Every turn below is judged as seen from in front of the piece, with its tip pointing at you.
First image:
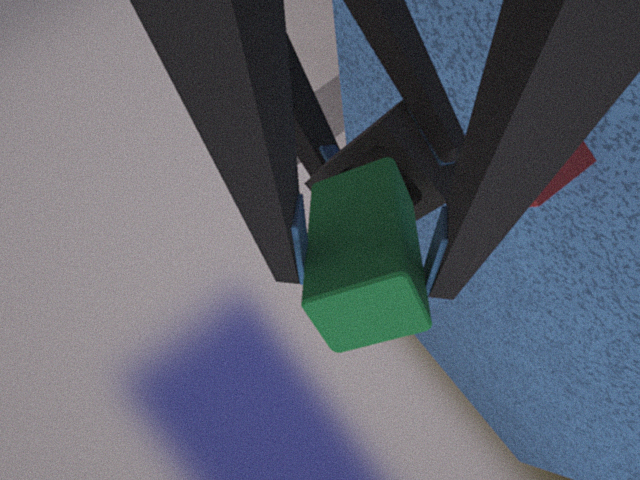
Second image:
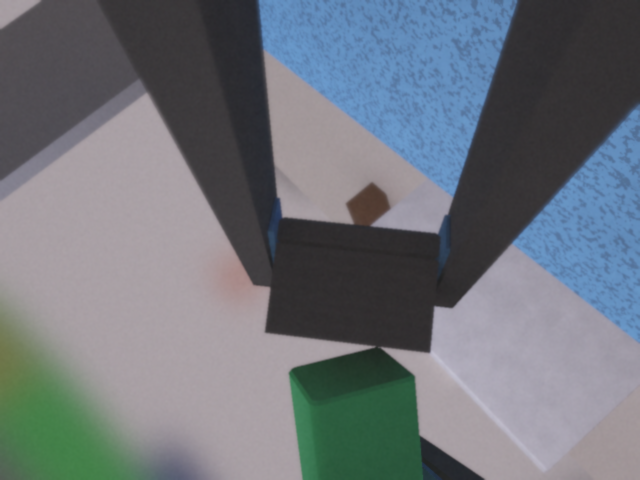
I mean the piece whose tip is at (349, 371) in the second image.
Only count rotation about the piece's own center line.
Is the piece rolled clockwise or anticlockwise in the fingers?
Clockwise
